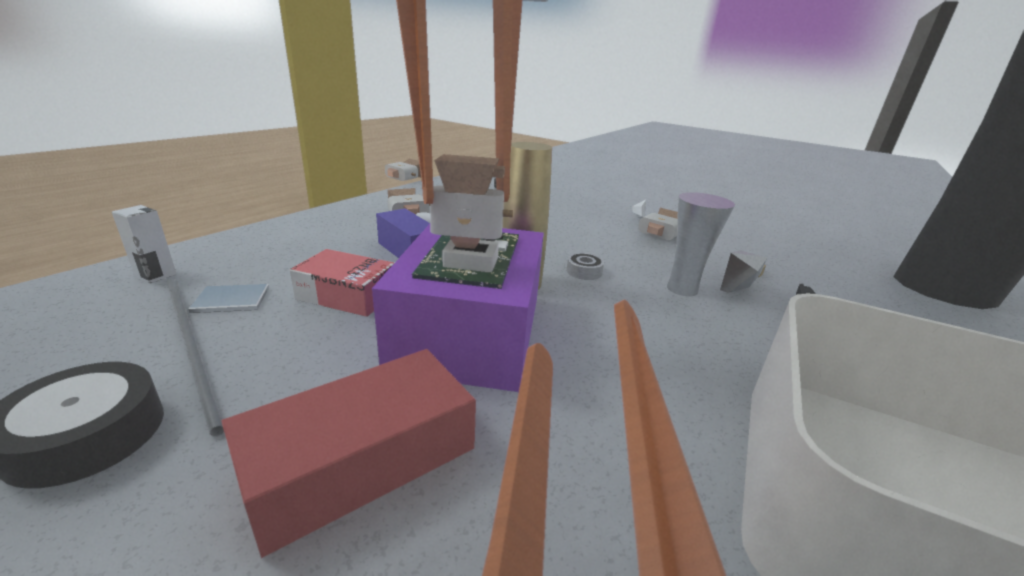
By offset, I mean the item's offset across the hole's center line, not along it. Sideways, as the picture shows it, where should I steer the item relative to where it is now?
Further right

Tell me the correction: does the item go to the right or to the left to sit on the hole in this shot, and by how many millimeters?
To the right, 2.6 millimeters

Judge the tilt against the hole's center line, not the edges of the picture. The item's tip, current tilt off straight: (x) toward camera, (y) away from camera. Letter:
x

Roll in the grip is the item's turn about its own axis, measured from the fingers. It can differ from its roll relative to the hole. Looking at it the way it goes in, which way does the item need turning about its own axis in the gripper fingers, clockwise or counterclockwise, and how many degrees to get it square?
25° counterclockwise

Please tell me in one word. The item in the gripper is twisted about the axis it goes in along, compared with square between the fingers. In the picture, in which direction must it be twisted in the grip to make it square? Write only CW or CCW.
CCW
